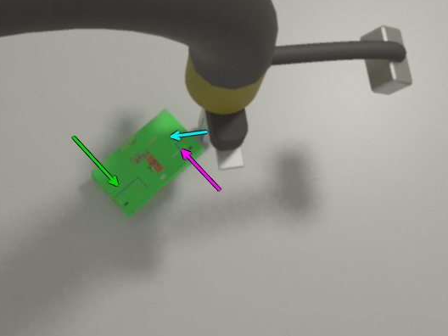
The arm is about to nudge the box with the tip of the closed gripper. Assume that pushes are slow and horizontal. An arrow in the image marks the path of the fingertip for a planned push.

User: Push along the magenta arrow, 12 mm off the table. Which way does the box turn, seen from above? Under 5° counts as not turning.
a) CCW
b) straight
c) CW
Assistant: a
